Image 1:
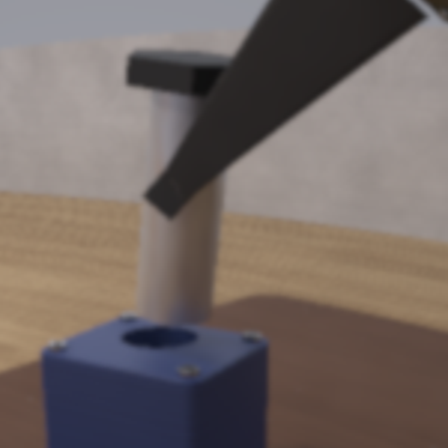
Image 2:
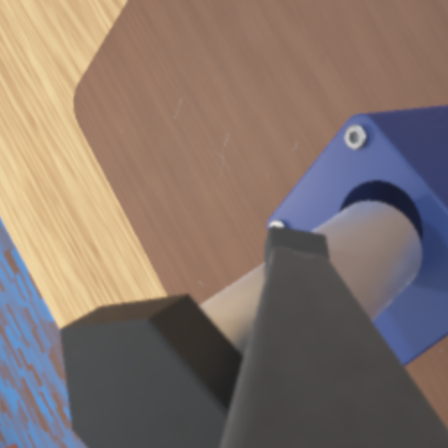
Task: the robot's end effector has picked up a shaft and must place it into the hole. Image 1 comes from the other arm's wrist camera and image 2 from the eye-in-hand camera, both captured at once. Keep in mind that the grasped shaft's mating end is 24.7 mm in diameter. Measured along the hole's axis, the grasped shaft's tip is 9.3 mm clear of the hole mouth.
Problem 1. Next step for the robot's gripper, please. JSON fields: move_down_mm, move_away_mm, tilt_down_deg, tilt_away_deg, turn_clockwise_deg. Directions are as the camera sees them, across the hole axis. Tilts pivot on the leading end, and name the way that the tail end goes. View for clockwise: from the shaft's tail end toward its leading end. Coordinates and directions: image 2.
{"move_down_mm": -4.5, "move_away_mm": 2.6, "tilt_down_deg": -9, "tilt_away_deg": 1, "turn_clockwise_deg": 0}

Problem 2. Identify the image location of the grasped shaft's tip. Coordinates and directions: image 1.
[173, 310]

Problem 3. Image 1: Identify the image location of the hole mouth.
[159, 336]

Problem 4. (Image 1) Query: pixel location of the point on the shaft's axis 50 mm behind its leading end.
[187, 158]

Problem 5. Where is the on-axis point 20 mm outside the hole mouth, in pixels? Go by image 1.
[157, 277]

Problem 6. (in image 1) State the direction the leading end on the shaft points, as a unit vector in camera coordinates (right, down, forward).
[-0.06, 0.87, 0.49]

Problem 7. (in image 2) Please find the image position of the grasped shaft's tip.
[374, 248]

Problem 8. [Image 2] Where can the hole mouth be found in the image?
[378, 228]

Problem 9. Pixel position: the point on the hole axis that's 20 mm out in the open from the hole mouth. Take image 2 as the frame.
[336, 244]

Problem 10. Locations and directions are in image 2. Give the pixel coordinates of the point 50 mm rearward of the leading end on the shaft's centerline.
[262, 341]

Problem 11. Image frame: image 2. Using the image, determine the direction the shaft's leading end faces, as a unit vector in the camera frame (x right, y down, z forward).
[0.56, -0.40, 0.72]

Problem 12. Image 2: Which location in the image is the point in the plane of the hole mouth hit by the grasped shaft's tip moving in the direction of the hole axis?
[392, 240]

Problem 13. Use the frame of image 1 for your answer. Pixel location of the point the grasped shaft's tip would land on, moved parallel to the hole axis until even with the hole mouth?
[174, 338]

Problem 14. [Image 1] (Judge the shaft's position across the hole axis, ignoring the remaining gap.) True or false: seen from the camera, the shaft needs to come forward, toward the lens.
False

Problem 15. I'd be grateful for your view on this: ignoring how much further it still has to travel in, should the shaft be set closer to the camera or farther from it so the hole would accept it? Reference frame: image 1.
farther
